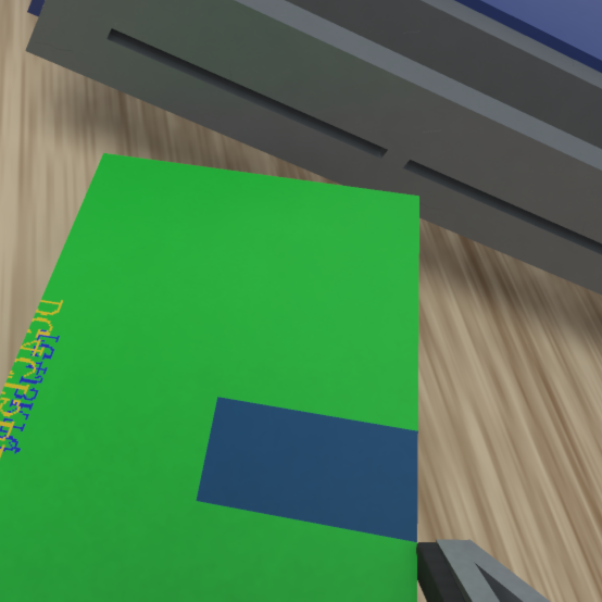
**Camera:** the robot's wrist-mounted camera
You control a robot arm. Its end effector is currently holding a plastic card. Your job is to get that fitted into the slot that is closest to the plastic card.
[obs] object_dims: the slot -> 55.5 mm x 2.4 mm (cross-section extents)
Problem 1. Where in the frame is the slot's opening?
(252, 96)
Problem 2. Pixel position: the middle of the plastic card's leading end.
(257, 175)
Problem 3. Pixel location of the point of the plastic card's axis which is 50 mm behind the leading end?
(205, 418)
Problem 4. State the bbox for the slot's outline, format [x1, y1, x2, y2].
[106, 28, 388, 158]
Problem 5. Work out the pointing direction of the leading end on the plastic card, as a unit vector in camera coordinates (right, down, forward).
[0.20, -0.66, 0.73]
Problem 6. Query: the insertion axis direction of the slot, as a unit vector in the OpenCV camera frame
[0.08, -0.67, 0.74]
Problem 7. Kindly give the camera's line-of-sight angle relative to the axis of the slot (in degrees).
35 degrees
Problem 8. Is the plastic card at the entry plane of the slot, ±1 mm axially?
no
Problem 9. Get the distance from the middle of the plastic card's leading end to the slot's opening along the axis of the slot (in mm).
15.5 mm
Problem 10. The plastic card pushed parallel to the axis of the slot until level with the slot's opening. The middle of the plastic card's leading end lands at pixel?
(259, 121)
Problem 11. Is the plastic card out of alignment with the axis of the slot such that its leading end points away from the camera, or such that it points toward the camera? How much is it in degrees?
0 degrees
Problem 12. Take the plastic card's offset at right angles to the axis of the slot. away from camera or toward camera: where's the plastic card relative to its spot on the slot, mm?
away from camera, 5.4 mm
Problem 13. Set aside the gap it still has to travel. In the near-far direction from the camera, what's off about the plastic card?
It's too far from the camera.
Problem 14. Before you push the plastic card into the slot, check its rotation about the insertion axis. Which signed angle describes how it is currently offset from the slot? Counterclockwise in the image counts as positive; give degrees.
+24°
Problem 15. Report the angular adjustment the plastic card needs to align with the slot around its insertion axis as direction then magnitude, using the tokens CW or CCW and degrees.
CW 24
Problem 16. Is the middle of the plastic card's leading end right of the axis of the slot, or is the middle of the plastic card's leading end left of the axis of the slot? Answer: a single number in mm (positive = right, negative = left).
+1.4
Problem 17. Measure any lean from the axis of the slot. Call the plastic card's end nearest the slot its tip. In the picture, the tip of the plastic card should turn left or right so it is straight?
left
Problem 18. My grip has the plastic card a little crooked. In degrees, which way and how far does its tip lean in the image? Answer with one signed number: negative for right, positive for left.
-7°
